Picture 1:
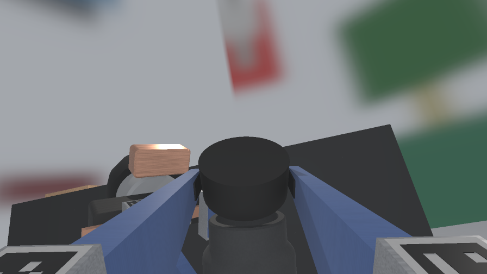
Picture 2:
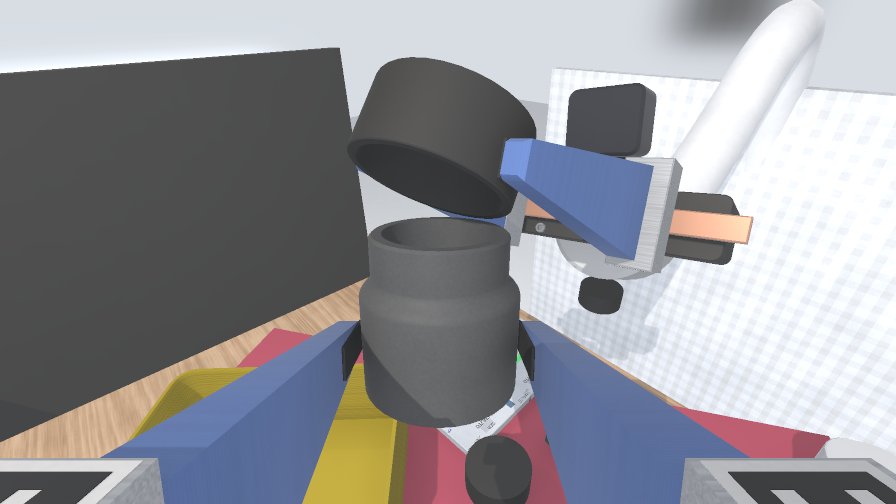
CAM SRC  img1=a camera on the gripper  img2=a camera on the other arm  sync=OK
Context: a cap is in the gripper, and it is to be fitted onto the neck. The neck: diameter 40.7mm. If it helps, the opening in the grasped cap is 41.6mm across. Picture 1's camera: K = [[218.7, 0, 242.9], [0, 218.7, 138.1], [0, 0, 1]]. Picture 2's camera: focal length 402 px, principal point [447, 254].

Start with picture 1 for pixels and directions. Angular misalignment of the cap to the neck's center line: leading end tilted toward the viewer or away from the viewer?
Away
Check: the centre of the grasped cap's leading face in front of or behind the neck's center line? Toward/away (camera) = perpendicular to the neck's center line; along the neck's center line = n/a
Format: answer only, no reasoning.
Behind
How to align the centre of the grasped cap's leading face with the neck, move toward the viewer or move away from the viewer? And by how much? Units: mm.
Toward, 4.5 mm
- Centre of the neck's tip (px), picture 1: [246, 216]
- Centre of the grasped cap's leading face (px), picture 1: [245, 188]
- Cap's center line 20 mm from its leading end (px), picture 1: [243, 158]
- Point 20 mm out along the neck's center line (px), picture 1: [245, 178]
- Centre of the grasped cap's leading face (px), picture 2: [429, 184]
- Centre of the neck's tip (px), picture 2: [439, 231]
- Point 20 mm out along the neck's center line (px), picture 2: [439, 160]
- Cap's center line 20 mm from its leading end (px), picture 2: [453, 118]
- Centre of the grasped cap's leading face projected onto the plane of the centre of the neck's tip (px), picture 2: [429, 234]
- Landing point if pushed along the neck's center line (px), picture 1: [246, 213]
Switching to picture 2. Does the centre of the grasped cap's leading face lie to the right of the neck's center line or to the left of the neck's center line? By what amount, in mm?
Left, 2.8 mm
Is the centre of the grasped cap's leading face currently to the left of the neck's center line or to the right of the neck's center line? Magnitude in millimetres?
Left, 2.8 mm
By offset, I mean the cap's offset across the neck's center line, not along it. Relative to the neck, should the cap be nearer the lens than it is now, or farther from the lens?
Farther
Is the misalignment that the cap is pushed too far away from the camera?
No
